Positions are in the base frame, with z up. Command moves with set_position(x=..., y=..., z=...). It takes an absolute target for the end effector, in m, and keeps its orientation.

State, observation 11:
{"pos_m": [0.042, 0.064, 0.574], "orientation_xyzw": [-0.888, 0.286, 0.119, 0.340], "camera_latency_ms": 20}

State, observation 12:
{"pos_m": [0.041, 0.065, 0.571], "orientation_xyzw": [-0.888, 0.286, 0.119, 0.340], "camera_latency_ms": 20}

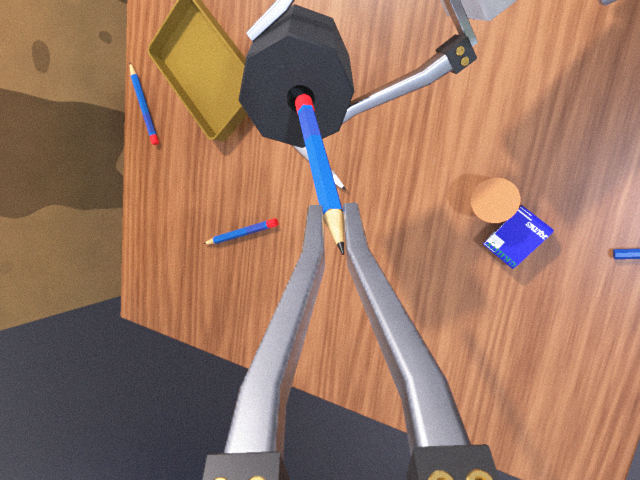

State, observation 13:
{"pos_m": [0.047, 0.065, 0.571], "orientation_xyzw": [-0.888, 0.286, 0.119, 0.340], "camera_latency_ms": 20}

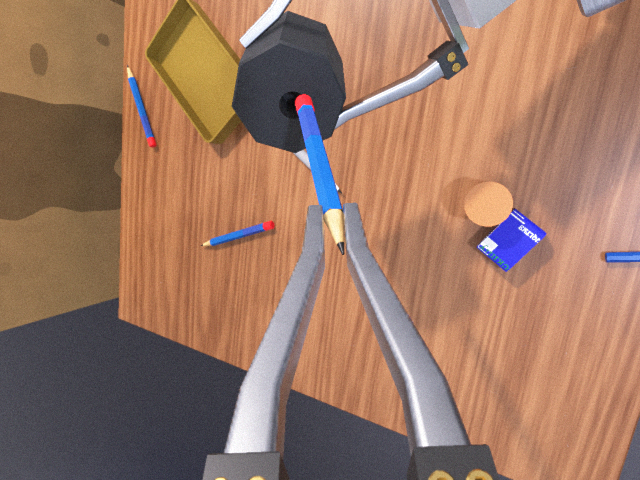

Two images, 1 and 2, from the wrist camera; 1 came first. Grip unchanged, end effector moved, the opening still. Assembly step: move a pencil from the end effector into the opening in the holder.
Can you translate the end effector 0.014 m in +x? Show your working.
Now at [0.047, 0.065, 0.571]
Move by [0.014, 0.000, 0.000]
x: 0.047 + 0.014 = 0.061
y: 0.065 + 0.000 = 0.065
z: 0.571 + 0.000 = 0.571
So: set_position(x=0.061, y=0.065, z=0.571)
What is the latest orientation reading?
[-0.888, 0.286, 0.119, 0.340]
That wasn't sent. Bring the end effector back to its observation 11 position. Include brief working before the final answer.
Now at [0.047, 0.065, 0.571]
Move by [-0.005, -0.001, 0.003]
x: 0.047 - 0.005 = 0.042
y: 0.065 - 0.001 = 0.064
z: 0.571 + 0.003 = 0.574
So: set_position(x=0.042, y=0.064, z=0.574)
